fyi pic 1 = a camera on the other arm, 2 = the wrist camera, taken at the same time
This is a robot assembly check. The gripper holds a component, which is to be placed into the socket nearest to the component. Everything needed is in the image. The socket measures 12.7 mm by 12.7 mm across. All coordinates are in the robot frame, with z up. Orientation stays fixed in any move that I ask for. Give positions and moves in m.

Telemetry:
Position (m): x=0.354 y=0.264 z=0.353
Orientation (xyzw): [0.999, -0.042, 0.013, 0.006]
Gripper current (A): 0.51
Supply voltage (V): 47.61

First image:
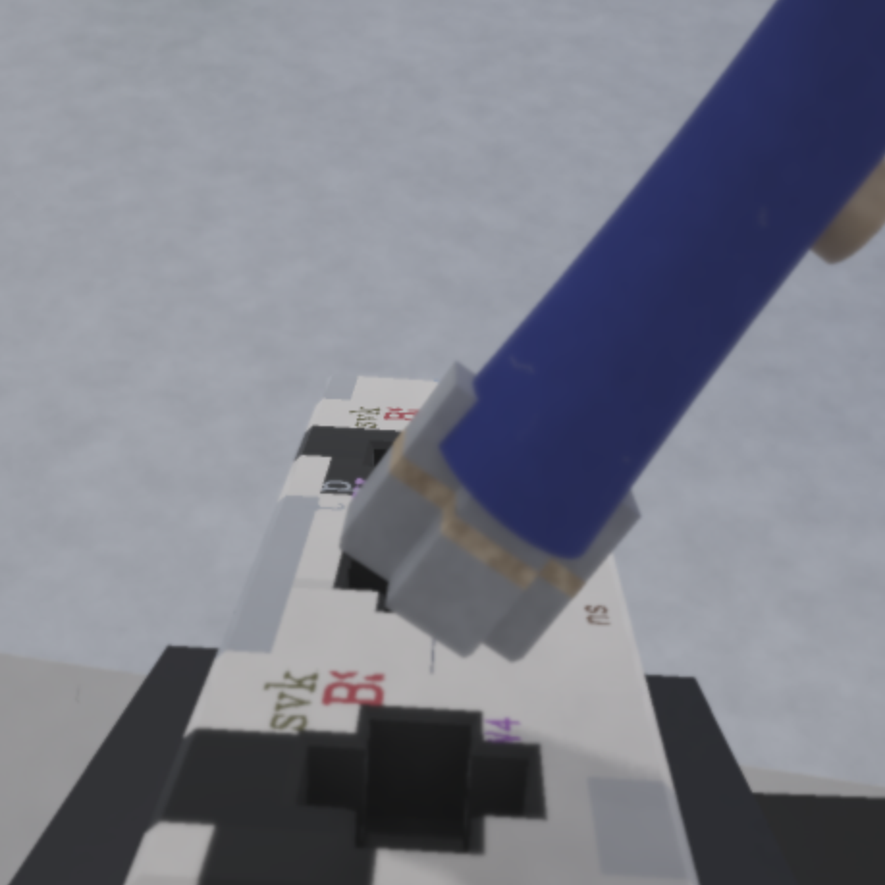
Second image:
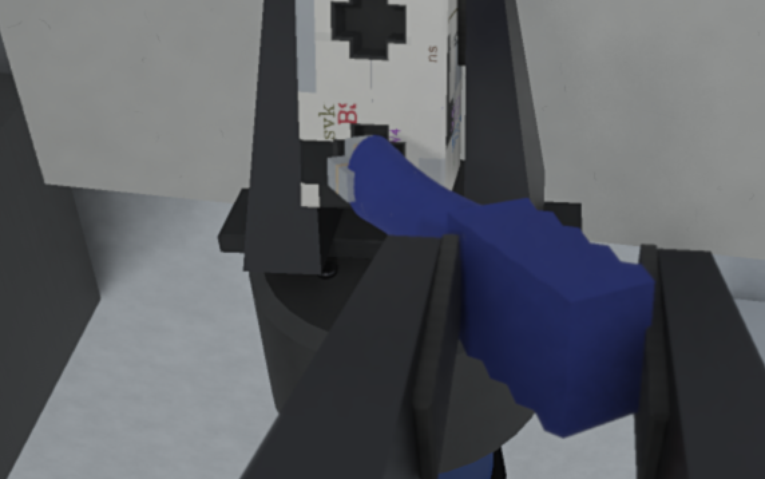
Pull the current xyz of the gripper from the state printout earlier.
x=0.354 y=0.264 z=0.353

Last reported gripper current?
0.51 A
